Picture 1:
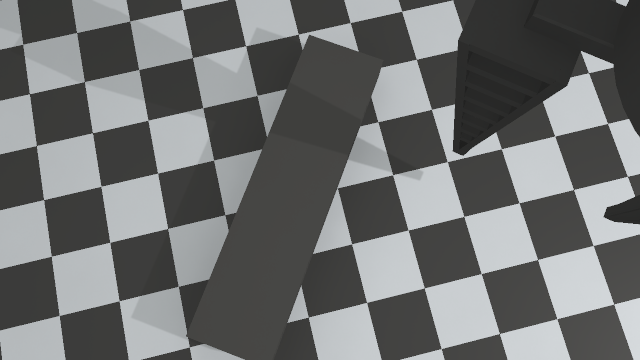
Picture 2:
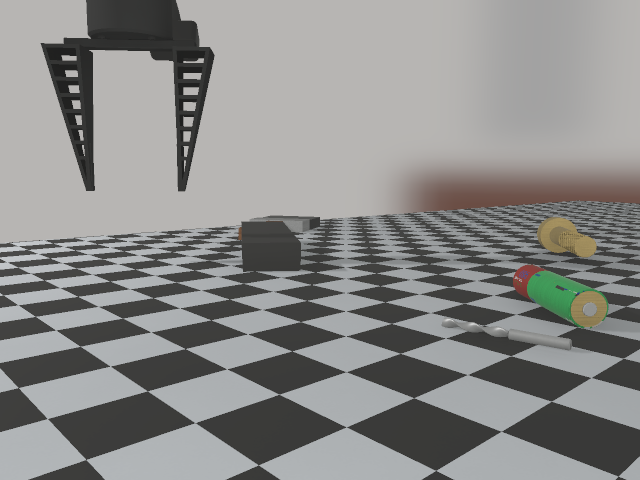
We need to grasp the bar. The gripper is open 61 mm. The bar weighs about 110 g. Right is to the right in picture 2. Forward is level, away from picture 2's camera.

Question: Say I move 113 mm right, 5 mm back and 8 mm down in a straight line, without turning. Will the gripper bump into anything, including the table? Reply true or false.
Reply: false
